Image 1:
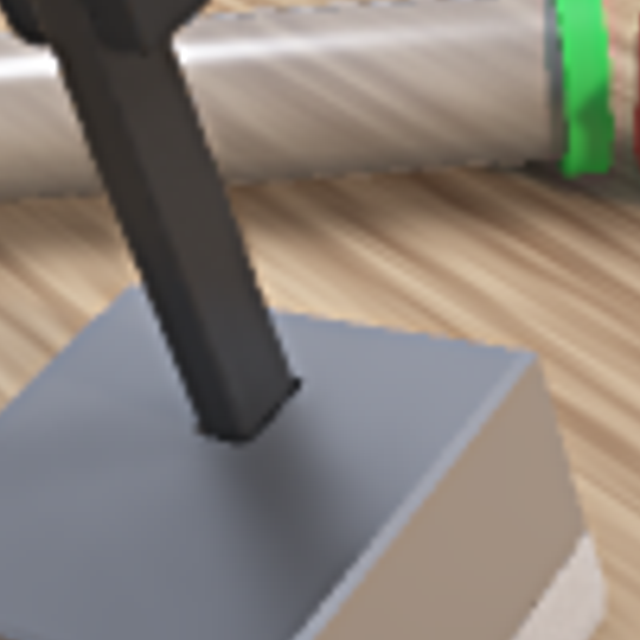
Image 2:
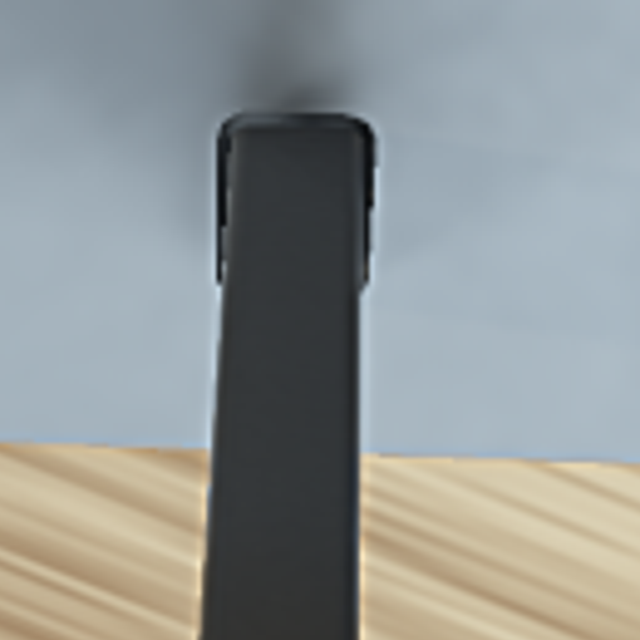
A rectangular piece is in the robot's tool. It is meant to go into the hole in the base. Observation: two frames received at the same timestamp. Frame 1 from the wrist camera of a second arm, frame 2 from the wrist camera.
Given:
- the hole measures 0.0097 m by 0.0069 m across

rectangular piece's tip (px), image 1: (248, 404)
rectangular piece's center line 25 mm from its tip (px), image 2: (281, 574)
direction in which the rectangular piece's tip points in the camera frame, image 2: [0.03, -0.72, 0.70]
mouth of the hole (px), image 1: (248, 406)
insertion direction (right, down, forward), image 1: [0.24, 0.86, 0.45]
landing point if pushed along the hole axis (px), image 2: (294, 210)
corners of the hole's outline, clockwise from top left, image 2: (217, 109), (378, 115), (367, 304), (215, 299)

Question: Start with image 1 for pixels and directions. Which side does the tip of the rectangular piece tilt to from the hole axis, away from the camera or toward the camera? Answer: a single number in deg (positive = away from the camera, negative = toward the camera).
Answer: 0
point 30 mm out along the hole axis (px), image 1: (141, 122)
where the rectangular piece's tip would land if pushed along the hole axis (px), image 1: (248, 405)
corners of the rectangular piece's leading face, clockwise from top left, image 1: (250, 370), (299, 380), (246, 440), (196, 428)
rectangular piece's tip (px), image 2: (294, 212)

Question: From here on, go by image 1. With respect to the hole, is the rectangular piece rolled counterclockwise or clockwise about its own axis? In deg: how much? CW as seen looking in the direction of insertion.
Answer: 0°

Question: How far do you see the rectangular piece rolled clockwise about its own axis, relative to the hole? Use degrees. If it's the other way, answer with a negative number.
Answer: 0
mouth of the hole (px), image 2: (294, 209)
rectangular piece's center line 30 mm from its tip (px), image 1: (140, 121)
